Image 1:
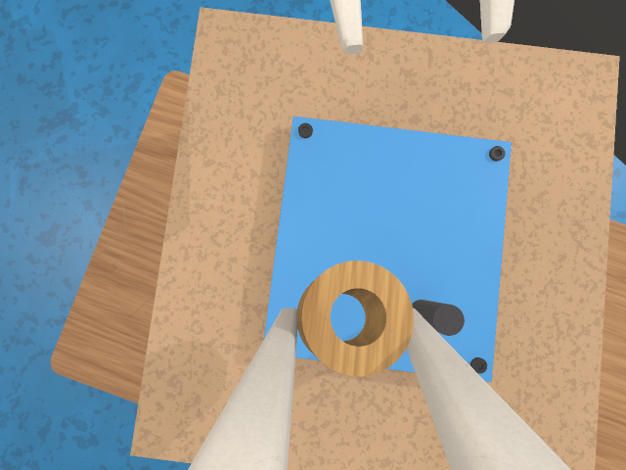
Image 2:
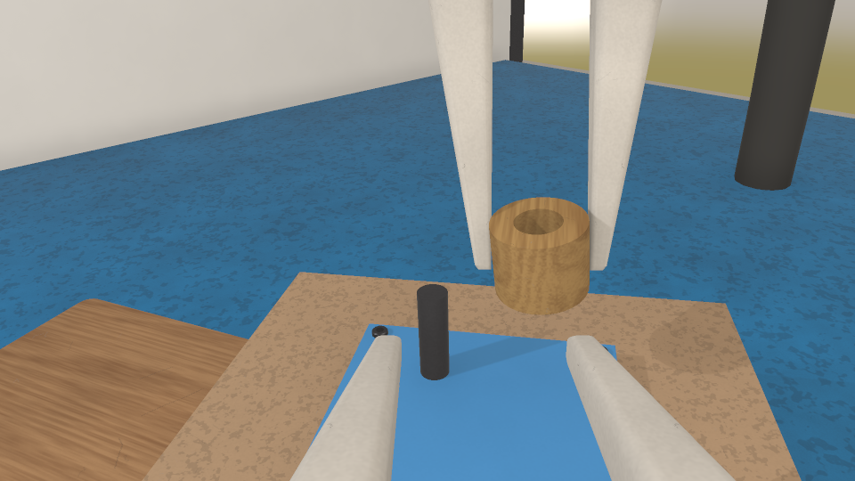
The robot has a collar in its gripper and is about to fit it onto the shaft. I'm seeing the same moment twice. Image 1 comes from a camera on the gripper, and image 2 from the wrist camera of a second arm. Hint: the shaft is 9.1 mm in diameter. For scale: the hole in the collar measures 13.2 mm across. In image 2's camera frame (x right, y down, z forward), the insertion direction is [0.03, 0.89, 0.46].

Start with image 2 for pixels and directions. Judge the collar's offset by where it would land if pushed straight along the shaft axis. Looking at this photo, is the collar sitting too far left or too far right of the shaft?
It's sitting too far right.
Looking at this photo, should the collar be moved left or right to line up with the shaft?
It should be moved left.
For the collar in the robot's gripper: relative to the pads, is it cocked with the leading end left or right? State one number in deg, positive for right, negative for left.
5.9
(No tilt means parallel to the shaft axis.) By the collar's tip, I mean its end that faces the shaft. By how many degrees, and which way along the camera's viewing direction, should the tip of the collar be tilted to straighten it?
5.6° toward the camera
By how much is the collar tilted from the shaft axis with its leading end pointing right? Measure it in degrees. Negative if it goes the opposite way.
5.8
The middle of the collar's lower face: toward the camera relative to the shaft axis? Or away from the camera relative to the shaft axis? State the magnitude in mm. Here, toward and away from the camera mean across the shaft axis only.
0.5 mm toward
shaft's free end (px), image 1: (448, 319)
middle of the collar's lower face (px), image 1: (342, 317)
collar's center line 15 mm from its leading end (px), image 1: (353, 317)
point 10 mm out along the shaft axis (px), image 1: (461, 323)
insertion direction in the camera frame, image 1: [0.00, 0.08, 1.00]
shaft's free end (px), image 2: (432, 292)
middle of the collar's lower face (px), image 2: (541, 285)
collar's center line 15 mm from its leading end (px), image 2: (539, 241)
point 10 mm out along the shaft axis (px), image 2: (431, 262)
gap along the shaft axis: 3.2 mm
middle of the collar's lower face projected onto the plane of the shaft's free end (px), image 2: (541, 295)
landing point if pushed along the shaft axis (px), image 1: (341, 316)
